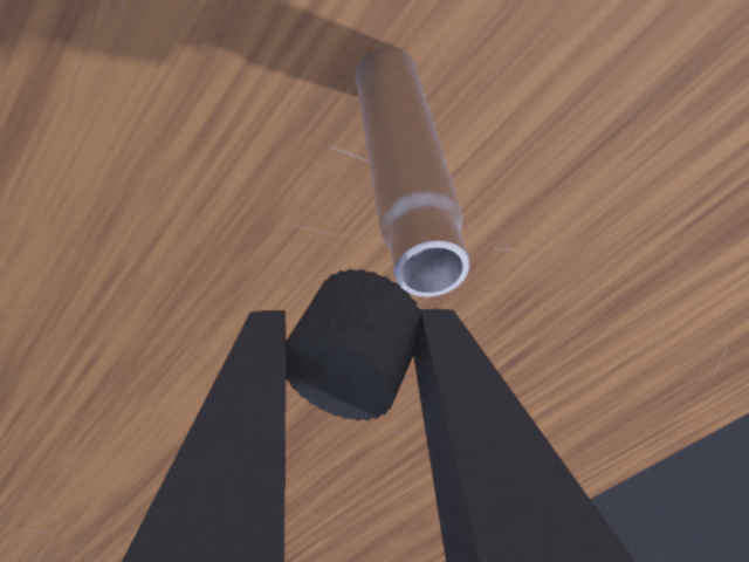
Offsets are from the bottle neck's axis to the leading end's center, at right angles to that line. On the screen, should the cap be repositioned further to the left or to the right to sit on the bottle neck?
It should be repositioned further to the right.

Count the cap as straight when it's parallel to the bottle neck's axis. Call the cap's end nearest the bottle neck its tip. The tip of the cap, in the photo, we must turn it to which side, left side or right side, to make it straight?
left

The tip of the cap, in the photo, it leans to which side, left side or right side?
right

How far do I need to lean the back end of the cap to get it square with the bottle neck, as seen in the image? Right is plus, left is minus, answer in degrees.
26°

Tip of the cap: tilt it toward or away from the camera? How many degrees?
Toward, 5°

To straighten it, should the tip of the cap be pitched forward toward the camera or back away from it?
The tip should be pitched forward toward the camera.
